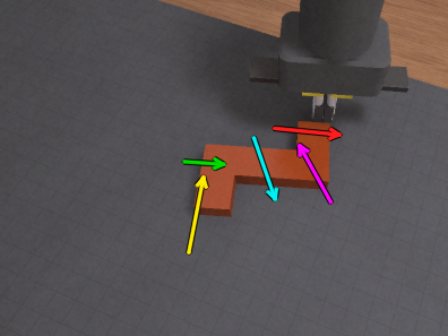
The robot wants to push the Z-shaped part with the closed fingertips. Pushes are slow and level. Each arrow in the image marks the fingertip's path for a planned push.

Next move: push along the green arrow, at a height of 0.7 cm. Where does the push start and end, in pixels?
From (184, 161) to (223, 164)

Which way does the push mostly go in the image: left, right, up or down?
right

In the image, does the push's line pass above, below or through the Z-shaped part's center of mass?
Through it

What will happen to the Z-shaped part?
It slides along with almost no turn.
